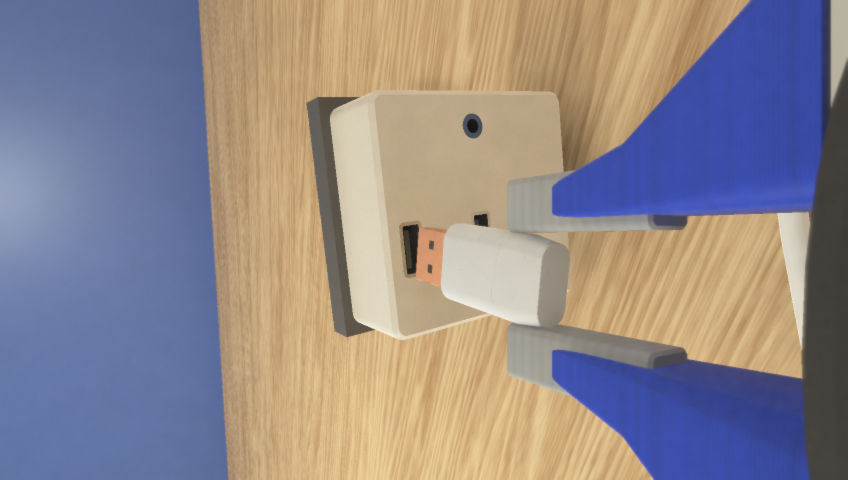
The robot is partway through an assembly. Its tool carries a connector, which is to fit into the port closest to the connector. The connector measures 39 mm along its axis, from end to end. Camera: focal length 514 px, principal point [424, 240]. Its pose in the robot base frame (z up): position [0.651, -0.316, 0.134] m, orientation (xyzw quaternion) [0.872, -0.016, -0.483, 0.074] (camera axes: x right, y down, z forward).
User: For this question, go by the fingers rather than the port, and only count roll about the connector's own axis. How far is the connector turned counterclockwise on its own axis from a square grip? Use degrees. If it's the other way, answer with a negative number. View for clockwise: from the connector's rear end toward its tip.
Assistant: 0

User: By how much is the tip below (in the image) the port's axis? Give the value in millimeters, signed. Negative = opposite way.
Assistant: 0.6

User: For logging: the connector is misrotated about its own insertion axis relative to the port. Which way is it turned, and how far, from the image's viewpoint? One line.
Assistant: clockwise 8 degrees

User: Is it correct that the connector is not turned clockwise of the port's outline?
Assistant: No

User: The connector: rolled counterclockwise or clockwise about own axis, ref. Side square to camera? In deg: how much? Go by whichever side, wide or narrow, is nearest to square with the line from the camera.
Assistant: 13° counterclockwise

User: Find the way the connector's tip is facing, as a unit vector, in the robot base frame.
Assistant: [-1.00, 0.08, 0.01]

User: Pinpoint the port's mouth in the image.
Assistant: [412, 249]

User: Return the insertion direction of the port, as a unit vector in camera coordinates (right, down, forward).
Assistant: [-0.53, -0.04, 0.84]

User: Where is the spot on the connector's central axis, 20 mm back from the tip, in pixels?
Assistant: [480, 267]

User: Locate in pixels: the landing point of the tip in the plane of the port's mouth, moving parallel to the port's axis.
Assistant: [403, 250]

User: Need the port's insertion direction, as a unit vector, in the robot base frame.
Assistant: [-1.00, 0.00, 0.00]

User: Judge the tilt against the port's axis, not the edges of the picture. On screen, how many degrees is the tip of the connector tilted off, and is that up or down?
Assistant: 4°, up

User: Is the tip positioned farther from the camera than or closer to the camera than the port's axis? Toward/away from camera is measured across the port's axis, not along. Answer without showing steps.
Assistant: Closer

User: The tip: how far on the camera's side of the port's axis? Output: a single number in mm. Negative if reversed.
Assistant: 2.7

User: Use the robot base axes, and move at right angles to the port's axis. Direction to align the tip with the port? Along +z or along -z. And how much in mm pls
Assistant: 2.7 mm -z

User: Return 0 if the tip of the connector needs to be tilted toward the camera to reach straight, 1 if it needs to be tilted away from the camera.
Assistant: 1

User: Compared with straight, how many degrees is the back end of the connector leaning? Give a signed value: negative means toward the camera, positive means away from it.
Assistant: +2°

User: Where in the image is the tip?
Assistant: [424, 253]
